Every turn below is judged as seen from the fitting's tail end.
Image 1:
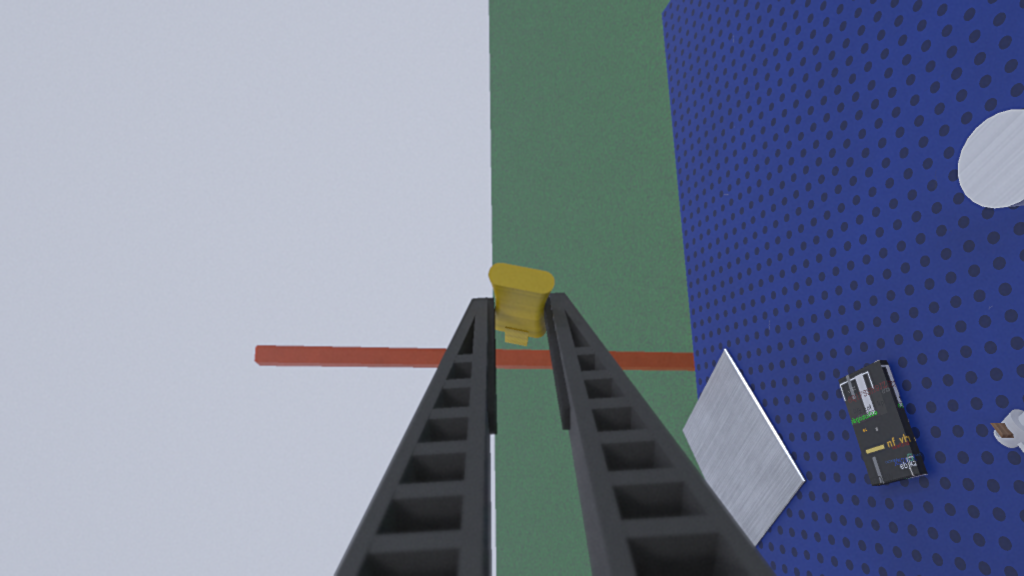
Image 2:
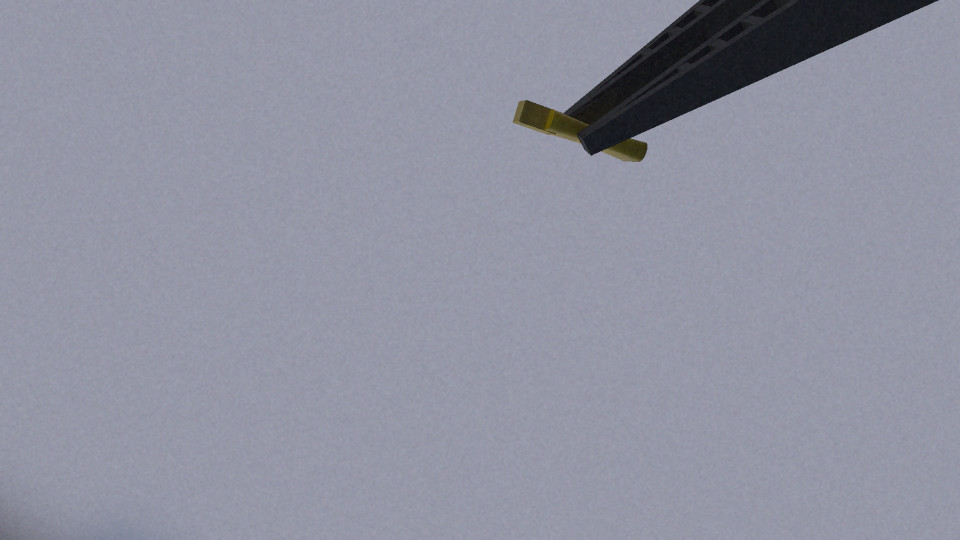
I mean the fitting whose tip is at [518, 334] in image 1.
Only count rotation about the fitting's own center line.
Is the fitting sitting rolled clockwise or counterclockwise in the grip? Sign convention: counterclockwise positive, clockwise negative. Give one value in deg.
-15
